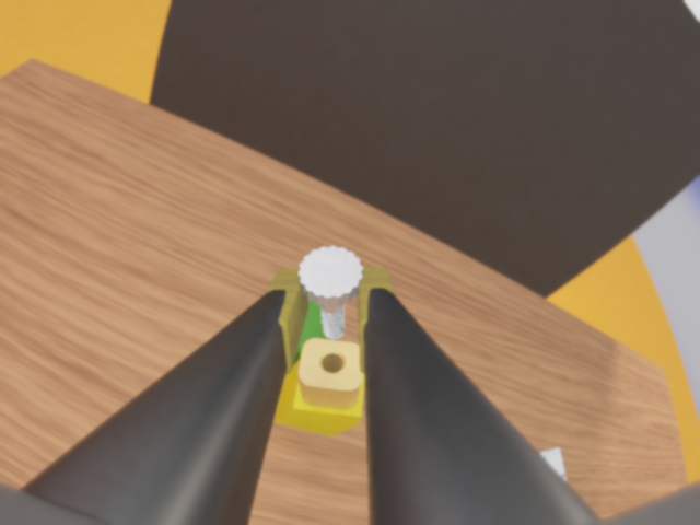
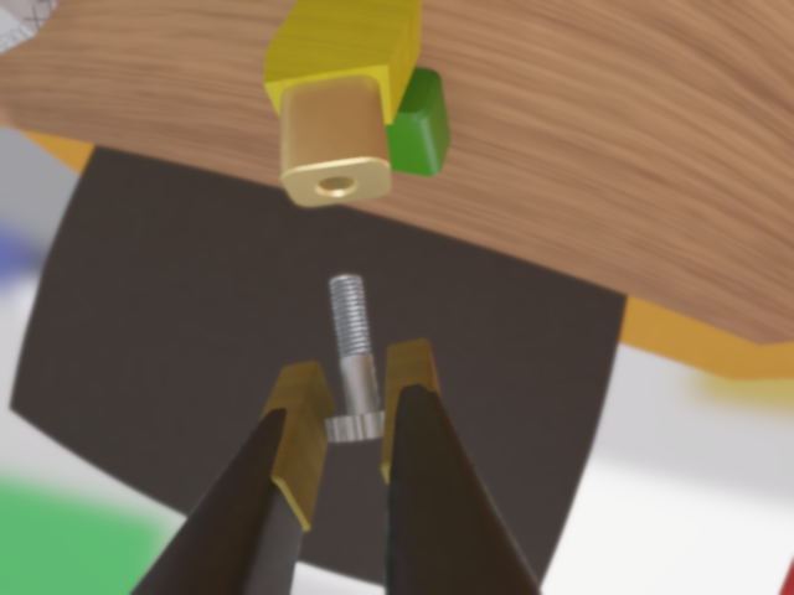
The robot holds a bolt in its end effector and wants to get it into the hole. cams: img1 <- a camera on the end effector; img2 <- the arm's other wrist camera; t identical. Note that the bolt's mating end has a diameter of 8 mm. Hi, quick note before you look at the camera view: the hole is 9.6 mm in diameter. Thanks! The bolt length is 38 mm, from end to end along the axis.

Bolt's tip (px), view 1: [333, 330]
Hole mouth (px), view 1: [332, 361]
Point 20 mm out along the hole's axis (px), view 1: [333, 339]
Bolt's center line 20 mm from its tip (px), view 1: [332, 302]
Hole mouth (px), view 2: [336, 186]
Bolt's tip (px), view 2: [345, 279]
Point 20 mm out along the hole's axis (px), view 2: [342, 260]
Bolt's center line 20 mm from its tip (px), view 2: [356, 360]
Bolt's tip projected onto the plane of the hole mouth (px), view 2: [337, 188]
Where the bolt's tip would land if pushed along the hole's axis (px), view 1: [332, 359]
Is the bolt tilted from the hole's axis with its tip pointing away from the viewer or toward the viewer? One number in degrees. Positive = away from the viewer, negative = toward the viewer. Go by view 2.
3
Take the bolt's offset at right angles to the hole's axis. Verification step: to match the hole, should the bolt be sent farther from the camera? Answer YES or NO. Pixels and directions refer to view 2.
NO
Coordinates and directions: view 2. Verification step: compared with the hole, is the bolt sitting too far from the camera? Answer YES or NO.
YES
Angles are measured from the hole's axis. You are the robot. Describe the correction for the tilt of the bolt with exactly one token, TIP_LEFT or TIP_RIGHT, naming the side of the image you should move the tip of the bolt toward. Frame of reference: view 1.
TIP_LEFT
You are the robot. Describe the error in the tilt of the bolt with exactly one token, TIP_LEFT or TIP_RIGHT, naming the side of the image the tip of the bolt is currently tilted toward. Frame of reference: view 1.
TIP_RIGHT
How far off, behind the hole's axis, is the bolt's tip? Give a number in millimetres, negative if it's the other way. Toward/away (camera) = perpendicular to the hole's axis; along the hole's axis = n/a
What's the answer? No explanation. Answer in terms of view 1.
1.1
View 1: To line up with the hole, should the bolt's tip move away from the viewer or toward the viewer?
Toward
